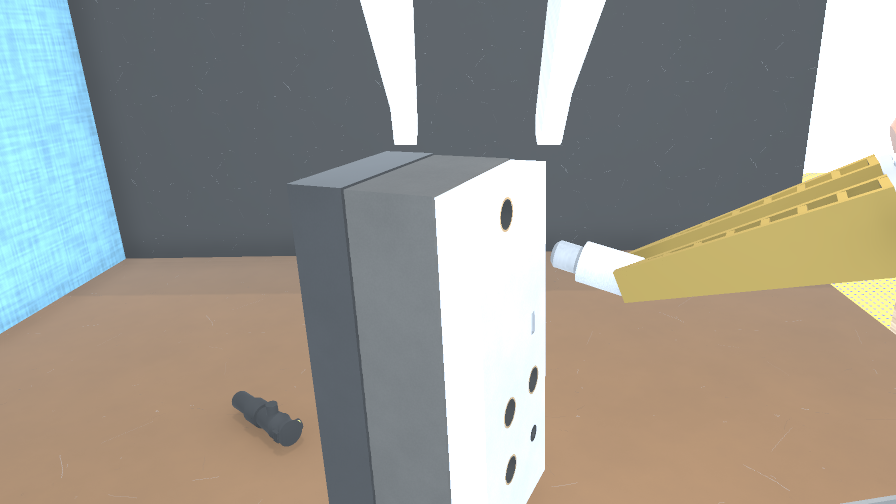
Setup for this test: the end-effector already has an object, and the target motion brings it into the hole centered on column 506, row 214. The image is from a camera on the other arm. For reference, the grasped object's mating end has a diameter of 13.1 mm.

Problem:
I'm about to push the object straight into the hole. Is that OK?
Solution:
No. Swing the object's rear end 11 degrees toward the top of the picture and 3 degrees to the near side, pivoting on its tip. Shift the object 14.9 mm toward the top of the picture and 29.1 mm to the near side. Then guide it straight in.
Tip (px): (553, 252)
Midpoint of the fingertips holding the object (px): (625, 277)
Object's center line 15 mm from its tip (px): (584, 261)
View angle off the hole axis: 69 degrees
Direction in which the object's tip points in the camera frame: [-0.88, -0.29, 0.38]
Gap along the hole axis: 14.3 mm
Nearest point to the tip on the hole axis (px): (537, 217)
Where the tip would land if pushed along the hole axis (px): (525, 249)
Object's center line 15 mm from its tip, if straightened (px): (585, 255)
